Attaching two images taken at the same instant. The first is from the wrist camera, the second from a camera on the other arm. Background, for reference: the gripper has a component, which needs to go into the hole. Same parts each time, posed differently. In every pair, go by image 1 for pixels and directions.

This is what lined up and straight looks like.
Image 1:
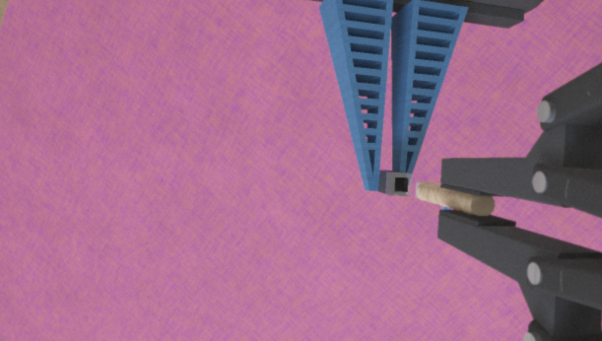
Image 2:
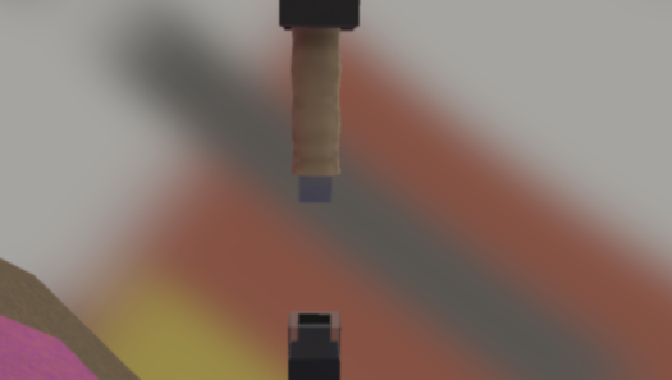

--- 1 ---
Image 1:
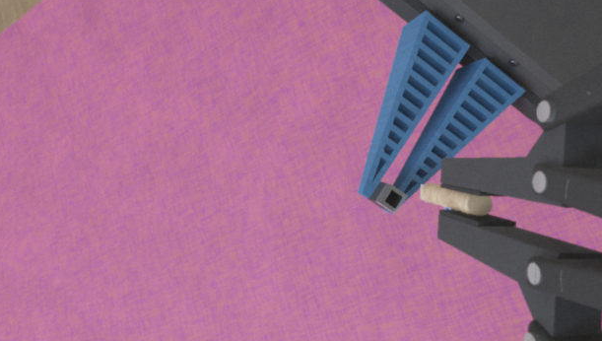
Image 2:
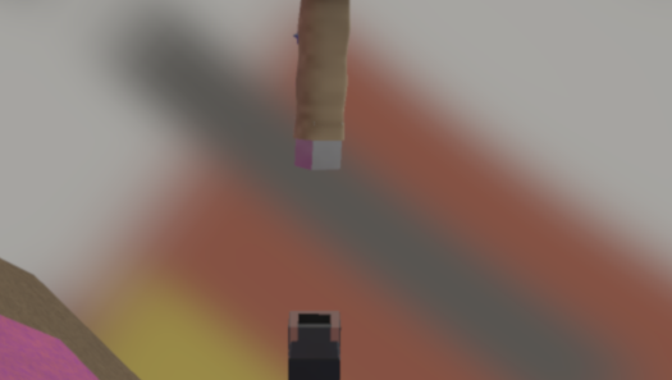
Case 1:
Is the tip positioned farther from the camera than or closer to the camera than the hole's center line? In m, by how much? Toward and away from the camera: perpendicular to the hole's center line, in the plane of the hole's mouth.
Farther, 0.002 m
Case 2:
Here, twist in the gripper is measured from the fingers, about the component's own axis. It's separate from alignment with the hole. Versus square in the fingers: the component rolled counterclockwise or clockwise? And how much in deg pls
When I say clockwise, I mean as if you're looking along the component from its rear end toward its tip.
Counterclockwise, 1°
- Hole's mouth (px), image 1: [393, 199]

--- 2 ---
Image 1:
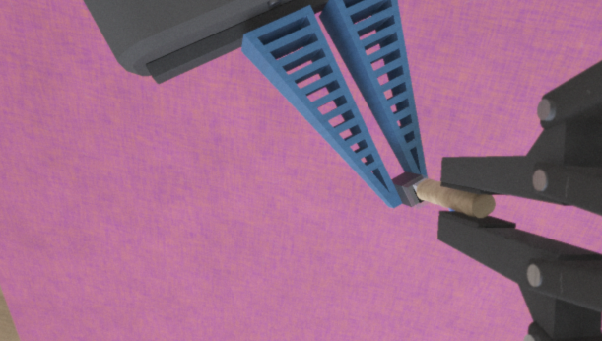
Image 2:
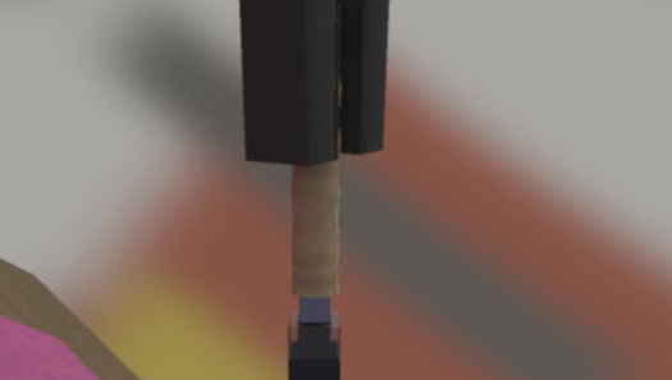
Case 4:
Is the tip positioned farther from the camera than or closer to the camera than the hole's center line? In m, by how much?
Closer, 0.001 m
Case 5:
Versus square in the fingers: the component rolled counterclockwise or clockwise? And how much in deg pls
Counterclockwise, 30°
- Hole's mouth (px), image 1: [423, 192]
